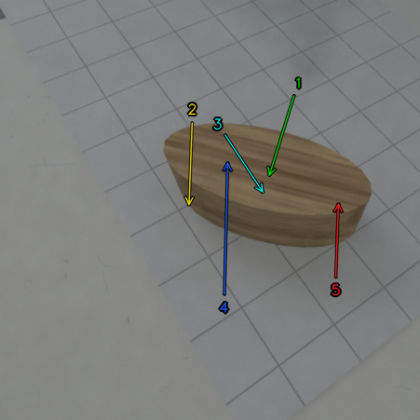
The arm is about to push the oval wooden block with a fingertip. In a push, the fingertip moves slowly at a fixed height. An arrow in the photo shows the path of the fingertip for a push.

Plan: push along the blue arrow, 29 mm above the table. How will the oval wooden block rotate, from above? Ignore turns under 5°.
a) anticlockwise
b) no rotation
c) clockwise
c
